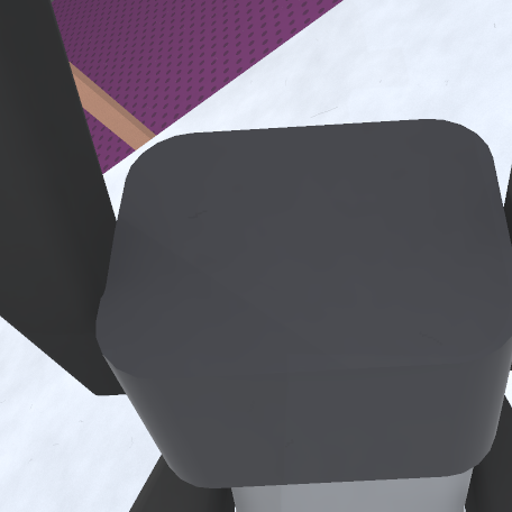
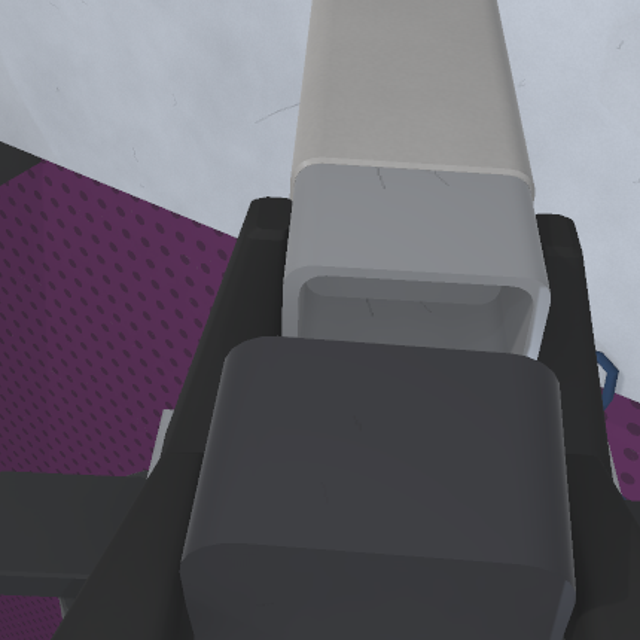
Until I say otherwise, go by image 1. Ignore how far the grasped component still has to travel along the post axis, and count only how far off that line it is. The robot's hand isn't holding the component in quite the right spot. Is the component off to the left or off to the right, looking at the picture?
It's off to the left.
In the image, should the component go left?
No
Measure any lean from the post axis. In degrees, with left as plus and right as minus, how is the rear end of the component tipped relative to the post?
+3°
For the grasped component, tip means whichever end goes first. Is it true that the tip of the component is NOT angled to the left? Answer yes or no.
yes
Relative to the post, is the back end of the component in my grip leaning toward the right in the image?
No
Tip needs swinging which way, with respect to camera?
Toward the camera.
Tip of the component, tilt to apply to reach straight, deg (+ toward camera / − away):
6°
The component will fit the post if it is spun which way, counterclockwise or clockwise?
clockwise
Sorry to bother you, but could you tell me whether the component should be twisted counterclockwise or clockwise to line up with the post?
Clockwise
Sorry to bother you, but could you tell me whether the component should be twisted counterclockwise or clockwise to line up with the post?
Clockwise
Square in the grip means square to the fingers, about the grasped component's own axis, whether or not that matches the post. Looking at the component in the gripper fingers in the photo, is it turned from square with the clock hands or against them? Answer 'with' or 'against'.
with
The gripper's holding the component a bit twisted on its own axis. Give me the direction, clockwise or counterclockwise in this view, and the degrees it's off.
Clockwise, 2°
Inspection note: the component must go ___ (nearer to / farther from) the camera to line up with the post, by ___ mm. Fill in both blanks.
Farther from, 3.6 mm
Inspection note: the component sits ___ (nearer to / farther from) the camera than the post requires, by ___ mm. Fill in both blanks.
Nearer to, 3.6 mm
